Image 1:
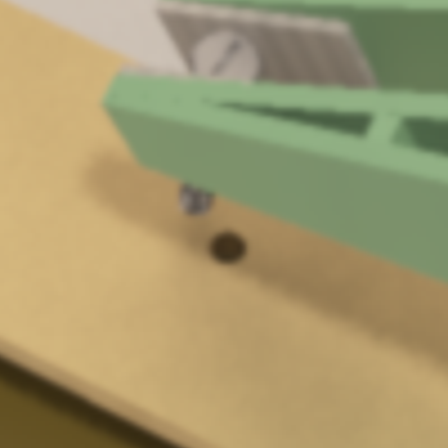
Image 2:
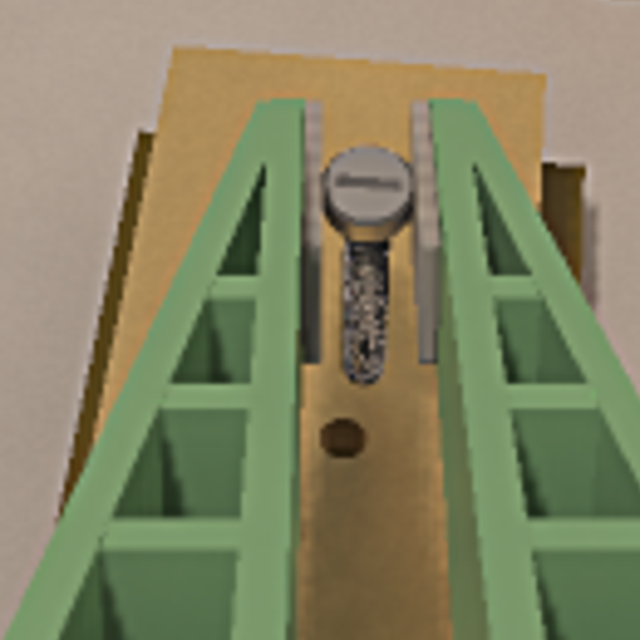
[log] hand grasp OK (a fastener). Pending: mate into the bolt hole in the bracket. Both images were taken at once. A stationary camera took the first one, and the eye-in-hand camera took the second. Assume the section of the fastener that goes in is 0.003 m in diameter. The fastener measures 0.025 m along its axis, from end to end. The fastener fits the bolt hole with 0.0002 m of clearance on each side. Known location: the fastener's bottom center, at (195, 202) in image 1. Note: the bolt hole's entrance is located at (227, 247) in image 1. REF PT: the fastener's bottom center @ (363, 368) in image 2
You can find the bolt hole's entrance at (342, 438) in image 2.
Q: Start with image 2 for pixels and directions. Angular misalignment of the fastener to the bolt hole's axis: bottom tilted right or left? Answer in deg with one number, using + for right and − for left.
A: 0
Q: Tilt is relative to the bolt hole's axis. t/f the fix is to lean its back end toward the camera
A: false
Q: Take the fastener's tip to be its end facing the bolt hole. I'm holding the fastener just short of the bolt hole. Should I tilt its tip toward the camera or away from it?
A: Toward the camera.
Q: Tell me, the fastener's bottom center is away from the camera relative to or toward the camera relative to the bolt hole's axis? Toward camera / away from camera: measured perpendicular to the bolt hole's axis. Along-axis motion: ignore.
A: away
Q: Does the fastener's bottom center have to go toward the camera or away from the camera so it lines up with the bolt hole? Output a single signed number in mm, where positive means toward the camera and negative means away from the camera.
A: +3.7
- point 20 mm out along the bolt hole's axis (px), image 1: (219, 124)
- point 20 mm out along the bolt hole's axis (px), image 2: (346, 258)
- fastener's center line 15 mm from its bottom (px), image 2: (366, 262)
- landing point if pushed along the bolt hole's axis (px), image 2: (362, 394)
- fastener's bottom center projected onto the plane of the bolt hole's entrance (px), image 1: (196, 220)
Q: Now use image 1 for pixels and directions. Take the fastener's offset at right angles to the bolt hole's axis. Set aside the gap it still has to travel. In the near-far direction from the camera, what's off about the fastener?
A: It's too far from the camera.
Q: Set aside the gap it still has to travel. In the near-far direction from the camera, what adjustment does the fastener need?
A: Move it nearer the camera.
